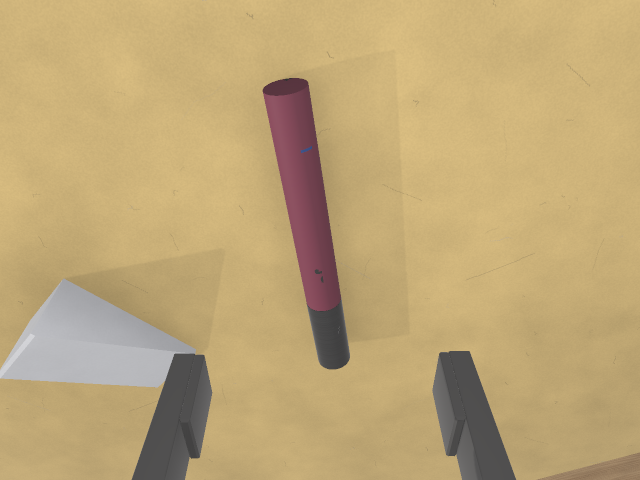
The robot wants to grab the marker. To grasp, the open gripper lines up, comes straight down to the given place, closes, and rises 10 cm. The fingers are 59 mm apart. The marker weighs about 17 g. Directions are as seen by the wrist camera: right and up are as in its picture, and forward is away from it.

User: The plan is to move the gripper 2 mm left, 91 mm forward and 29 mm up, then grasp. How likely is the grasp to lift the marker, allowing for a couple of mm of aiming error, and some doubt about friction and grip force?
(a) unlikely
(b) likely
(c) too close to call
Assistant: b

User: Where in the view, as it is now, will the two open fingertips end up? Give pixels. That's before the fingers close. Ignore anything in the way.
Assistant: [248, 254] and [384, 252]

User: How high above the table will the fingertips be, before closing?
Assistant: 5 mm
